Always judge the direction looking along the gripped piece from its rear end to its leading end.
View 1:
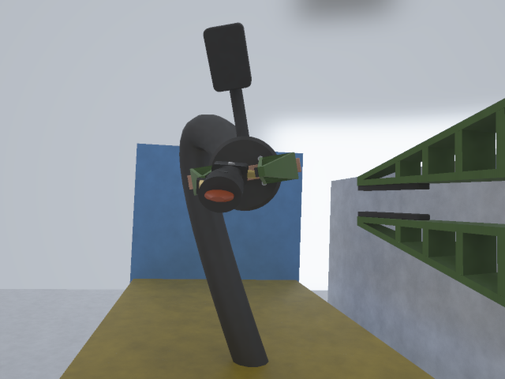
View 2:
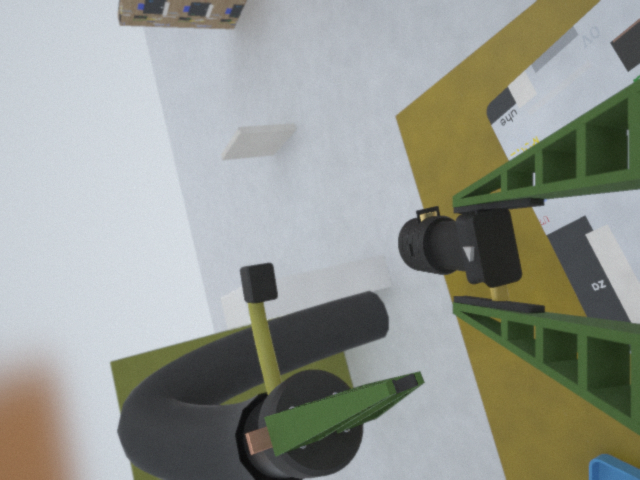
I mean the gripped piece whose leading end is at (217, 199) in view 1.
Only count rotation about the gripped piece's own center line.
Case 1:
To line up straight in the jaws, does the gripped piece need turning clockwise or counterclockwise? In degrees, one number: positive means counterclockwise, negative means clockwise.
-13
